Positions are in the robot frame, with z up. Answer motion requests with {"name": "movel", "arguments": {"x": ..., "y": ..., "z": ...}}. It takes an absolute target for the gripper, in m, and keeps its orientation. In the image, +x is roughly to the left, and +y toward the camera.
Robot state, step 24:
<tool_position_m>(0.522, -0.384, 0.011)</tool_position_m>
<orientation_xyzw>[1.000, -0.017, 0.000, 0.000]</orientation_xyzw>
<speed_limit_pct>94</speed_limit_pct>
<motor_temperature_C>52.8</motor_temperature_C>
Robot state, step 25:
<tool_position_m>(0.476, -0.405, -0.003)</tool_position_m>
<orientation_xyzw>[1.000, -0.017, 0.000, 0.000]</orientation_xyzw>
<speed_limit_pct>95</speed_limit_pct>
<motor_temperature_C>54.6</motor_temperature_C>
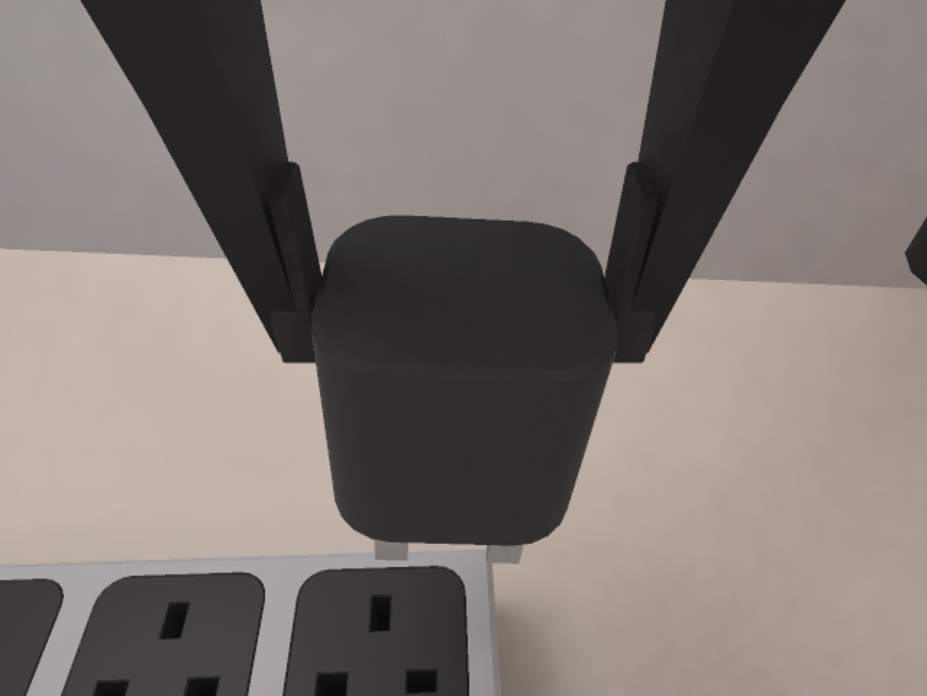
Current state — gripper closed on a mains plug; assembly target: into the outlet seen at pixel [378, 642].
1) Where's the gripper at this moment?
(0.476, -0.405, -0.003)
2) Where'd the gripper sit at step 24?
(0.522, -0.384, 0.011)
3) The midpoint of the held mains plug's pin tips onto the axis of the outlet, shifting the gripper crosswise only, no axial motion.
{"name": "movel", "arguments": {"x": 0.495, "y": -0.396, "z": -0.003}}
